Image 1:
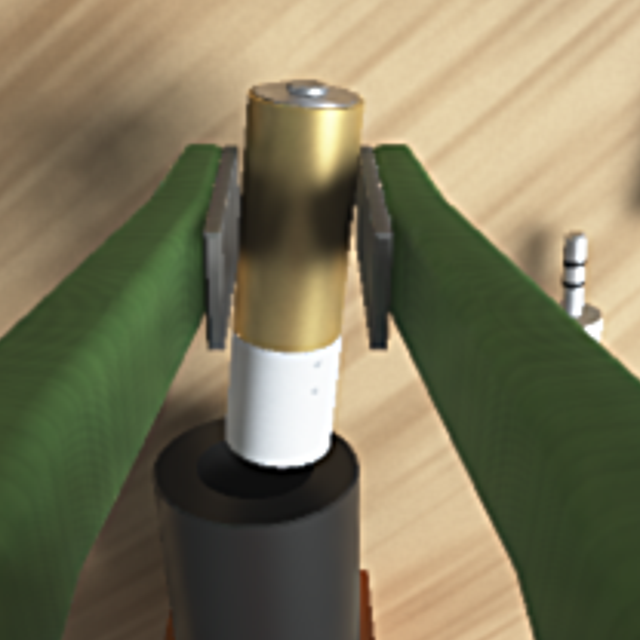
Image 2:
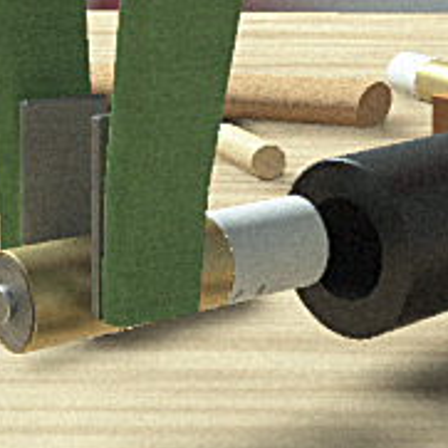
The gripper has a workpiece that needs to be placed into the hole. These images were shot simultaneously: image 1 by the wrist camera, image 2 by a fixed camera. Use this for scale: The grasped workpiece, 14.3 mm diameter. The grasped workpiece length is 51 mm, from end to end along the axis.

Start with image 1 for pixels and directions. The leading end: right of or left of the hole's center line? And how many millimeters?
Right, 3.3 mm
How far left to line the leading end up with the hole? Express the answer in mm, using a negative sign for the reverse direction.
3.3
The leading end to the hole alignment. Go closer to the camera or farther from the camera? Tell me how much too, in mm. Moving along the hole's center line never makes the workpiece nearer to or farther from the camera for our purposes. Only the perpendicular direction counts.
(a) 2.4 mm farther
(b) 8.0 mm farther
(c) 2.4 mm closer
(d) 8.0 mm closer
a
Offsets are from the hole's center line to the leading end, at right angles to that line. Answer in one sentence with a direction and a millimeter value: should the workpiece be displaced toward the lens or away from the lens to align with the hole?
It should be displaced 2.4 mm away from the lens.
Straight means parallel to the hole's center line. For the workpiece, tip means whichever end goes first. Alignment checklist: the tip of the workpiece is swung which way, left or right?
left
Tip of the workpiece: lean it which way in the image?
Right
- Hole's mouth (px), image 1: [255, 465]
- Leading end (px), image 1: [277, 439]
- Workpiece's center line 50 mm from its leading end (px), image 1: [306, 93]
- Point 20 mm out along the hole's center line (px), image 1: [248, 346]
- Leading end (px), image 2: [301, 240]
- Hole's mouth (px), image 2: [343, 249]
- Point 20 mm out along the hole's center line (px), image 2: [250, 276]
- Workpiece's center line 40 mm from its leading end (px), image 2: [73, 289]
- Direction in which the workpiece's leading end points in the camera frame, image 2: [0.69, -0.12, 0.71]
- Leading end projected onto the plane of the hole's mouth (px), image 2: [328, 232]
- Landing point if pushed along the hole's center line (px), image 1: [279, 473]
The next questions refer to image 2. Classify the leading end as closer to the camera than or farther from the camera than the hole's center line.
Farther
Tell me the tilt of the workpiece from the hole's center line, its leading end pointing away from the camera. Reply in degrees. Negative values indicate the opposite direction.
-6
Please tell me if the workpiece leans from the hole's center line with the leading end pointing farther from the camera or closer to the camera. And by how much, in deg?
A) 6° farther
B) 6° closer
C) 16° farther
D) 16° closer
B
